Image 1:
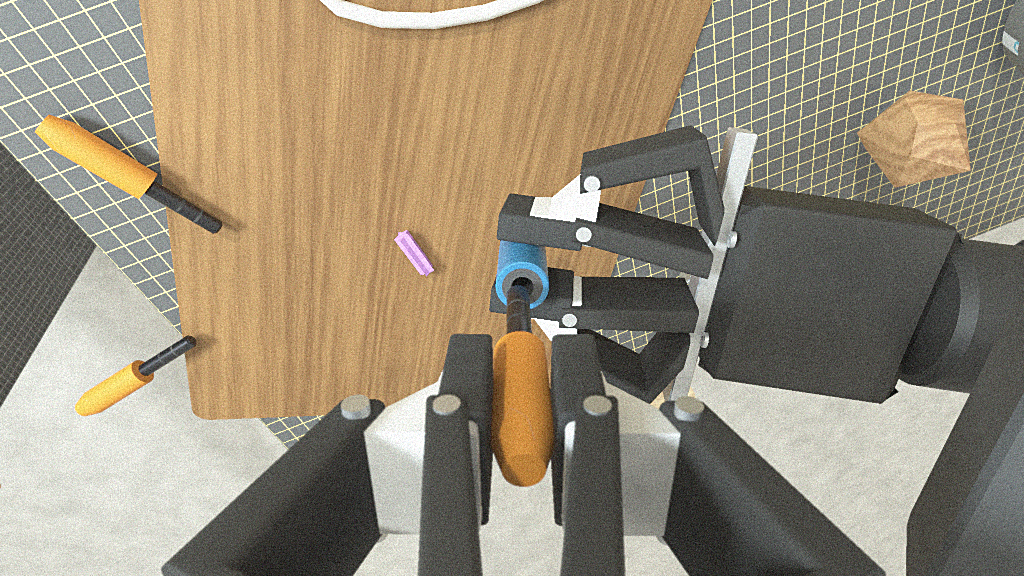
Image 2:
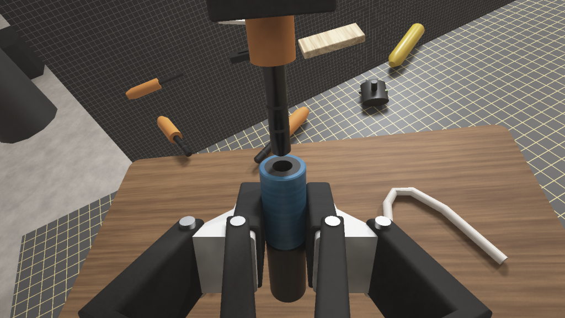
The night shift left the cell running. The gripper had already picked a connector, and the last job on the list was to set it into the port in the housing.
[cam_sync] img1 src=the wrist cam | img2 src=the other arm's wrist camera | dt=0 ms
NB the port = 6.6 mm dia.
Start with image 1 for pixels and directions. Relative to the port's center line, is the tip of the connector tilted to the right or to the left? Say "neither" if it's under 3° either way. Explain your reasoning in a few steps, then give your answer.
Tip at (517, 293)
50 mm back along its center line: (521, 408)
If it were straight, that would be at (515, 401)
The difference has a component of 6.0 px to the right
At about 4.92 px/mm, that's 6.0 / 4.92 = 1.2 mm
Its rear end leans asin(1.2 / 50) = 1° that way, so its tip points to the left
=> neither
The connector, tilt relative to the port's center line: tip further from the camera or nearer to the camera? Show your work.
If it were straight, the connector would be seen about 26° from end-on
It's seen about 28° from end-on
Its rear end leans 28 - 26 = 2° further from the camera, so its tip points nearer to the camera
=> nearer
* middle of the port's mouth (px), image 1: (522, 287)
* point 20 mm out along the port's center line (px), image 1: (522, 320)
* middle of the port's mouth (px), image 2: (282, 165)
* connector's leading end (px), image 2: (281, 152)
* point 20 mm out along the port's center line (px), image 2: (279, 109)
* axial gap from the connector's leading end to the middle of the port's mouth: 4.3 mm
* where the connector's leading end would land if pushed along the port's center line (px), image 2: (281, 163)
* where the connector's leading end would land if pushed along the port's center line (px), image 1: (517, 287)
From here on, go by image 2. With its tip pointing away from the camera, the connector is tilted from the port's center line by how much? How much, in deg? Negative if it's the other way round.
2
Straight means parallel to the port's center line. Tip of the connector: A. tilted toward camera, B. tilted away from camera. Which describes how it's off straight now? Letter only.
B
